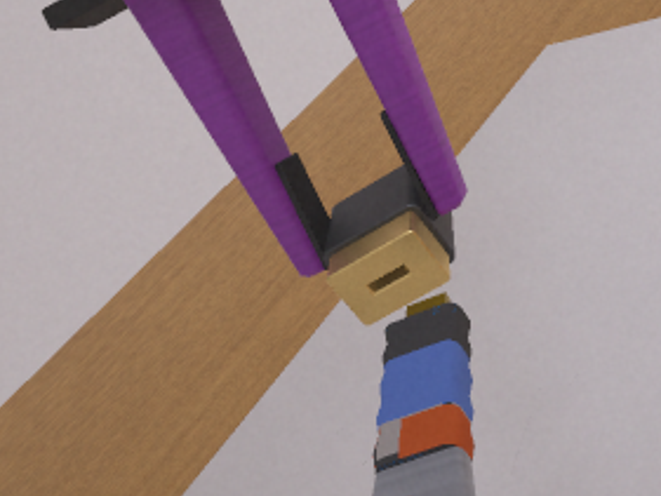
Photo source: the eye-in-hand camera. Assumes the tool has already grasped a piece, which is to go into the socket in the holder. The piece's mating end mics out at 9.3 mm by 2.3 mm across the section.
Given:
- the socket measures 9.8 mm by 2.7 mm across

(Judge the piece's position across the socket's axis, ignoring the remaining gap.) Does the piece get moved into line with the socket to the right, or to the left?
left

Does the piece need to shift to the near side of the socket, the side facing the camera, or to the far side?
far

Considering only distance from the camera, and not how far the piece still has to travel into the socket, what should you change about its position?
Move it farther from the camera

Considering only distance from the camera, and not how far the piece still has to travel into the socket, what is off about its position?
It is too close to the camera

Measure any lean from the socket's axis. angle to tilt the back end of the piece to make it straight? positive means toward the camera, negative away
+5°

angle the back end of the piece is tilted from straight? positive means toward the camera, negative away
-5°

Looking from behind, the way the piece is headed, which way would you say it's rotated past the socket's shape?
Clockwise.

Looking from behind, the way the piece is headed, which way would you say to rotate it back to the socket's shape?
Counterclockwise.

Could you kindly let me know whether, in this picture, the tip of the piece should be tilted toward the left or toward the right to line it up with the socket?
The tip should be tilted toward the left.
